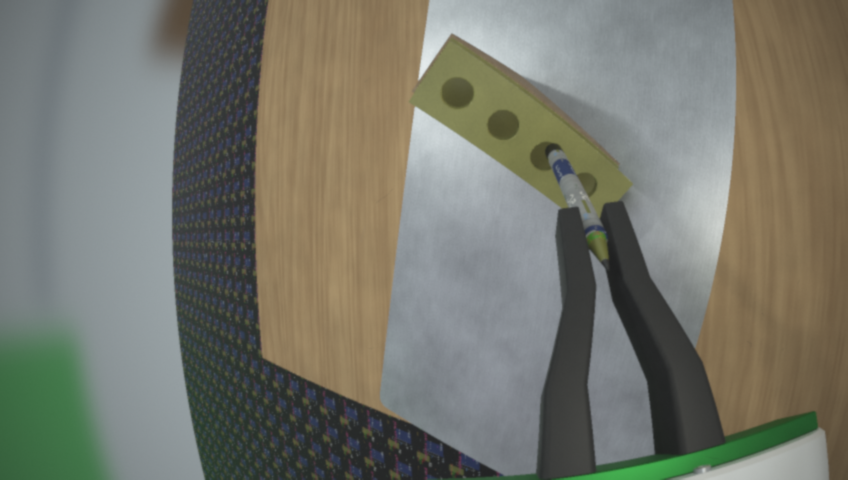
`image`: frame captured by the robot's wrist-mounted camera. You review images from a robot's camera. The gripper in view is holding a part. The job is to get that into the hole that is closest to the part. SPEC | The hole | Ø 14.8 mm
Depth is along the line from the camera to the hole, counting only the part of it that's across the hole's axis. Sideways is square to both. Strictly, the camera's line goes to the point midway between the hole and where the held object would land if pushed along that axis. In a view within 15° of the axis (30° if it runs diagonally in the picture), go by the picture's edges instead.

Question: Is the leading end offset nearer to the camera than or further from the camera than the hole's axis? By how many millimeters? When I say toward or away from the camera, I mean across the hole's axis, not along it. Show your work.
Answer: Leading end at (553, 150), hole at (545, 156)
Gap along the axis ≈ 0.3 mm
Pushed straight in, it lands at (552, 150)
Its miss has a component of 2.4 px nearer to the camera
Scale that way ≈ 1.93 px/mm
Offset = 2.4 / 1.93 = 1.2 mm
=> nearer, 1.2 mm

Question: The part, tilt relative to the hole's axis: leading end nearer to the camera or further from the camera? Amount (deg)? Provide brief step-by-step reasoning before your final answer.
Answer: If it were straight, the part would be seen about 23° from end-on
It's seen about 26° from end-on
Its tail end leans 26 - 23 = 3° further from the camera, so its leading end points nearer to the camera
=> nearer, 3°
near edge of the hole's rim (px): (538, 144)
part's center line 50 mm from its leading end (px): (578, 203)
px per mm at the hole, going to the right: 2.0
